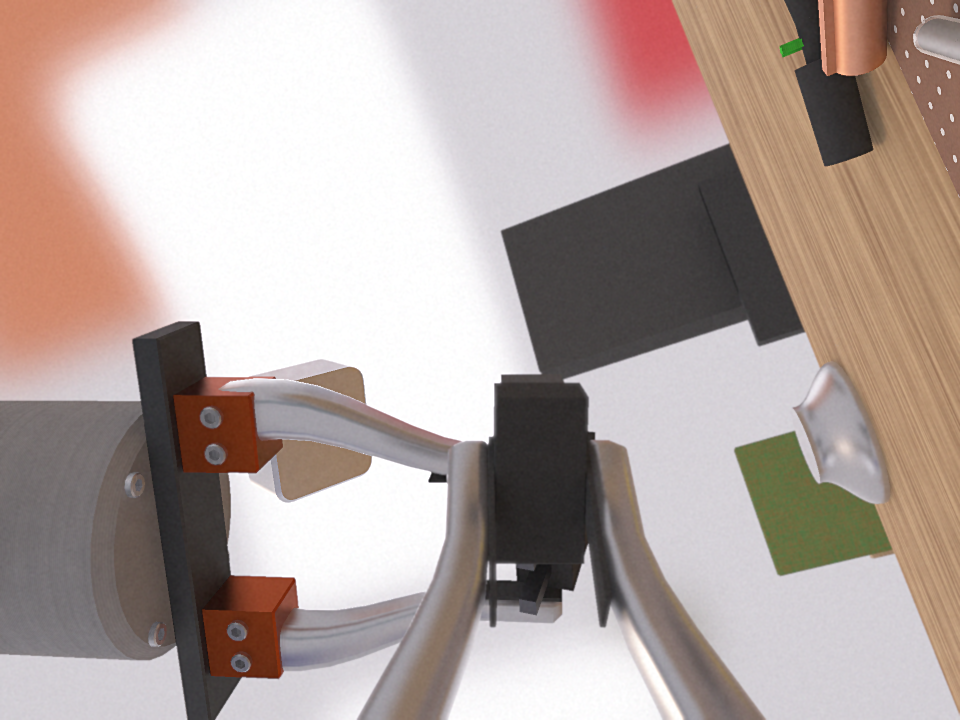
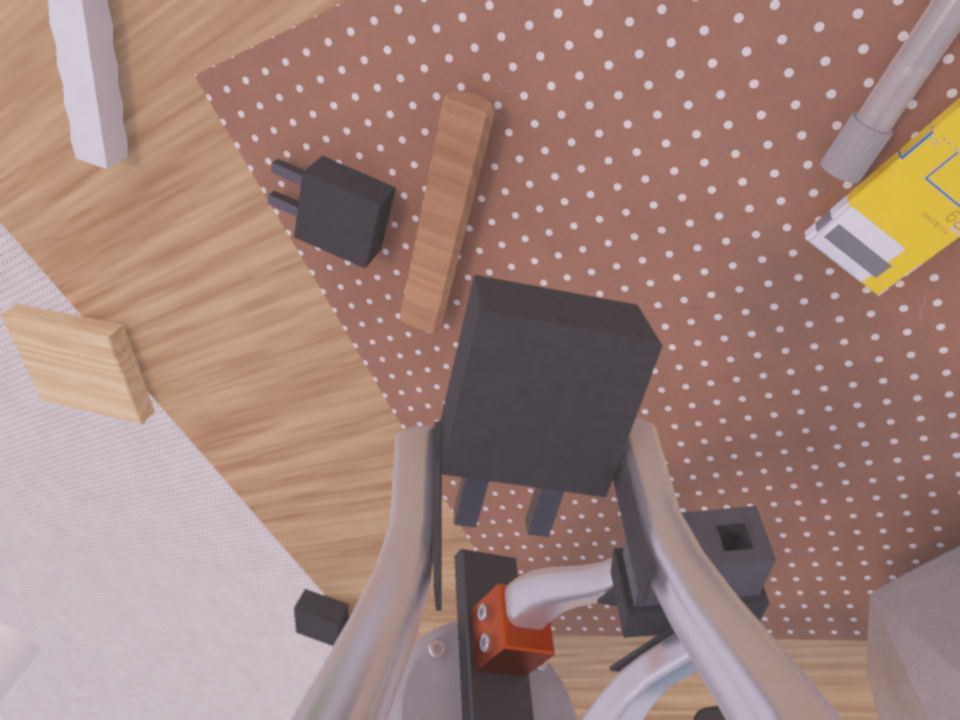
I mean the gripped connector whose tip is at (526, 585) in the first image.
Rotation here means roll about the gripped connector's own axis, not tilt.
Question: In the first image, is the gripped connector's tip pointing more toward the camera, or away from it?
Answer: Toward
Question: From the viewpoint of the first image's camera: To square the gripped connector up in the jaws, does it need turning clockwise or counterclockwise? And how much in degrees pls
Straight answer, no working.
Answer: 2° counterclockwise
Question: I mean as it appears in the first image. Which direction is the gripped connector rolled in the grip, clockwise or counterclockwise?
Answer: Clockwise
